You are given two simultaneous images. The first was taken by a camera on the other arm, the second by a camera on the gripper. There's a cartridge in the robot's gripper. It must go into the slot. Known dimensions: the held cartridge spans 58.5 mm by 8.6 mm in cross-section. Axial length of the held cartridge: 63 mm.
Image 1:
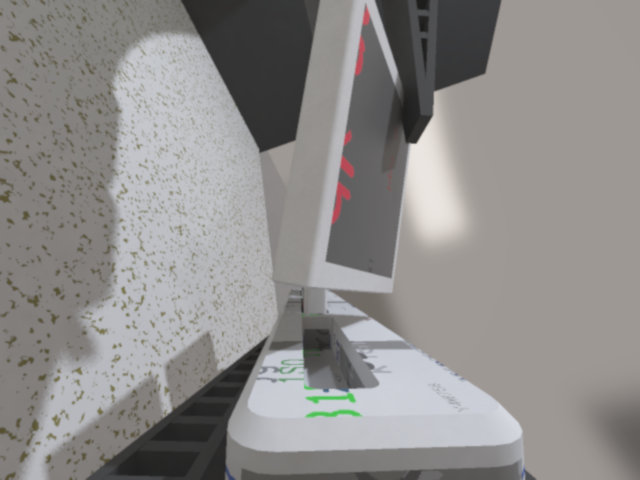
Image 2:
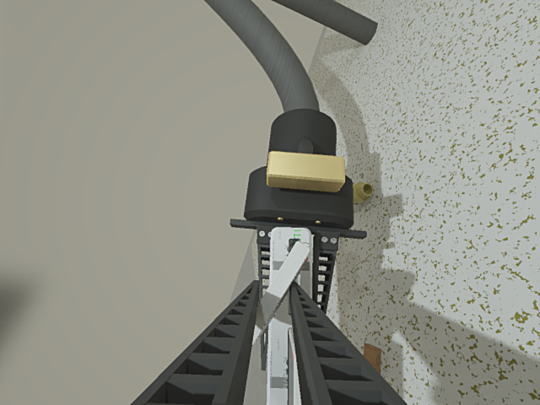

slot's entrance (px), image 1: (324, 336)
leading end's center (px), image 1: (349, 289)
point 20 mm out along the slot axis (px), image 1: (325, 252)
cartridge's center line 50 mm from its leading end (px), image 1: (375, 111)
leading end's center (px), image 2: (286, 284)
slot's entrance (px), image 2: (294, 276)
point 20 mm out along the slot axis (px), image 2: (296, 277)
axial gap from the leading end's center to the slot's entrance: 10.7 mm
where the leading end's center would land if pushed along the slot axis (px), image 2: (285, 283)
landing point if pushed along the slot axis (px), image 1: (349, 331)
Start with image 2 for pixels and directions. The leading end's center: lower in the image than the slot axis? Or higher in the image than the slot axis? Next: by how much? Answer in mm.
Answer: lower, 5.4 mm
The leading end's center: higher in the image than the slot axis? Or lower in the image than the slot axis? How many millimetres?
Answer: lower, 5.4 mm
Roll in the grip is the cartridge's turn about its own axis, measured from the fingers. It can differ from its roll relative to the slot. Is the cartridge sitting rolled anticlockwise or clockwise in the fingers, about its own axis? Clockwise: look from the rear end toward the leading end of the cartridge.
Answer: clockwise
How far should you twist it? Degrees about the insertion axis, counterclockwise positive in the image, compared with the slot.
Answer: +32
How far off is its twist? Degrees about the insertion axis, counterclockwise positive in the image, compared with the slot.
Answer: -32
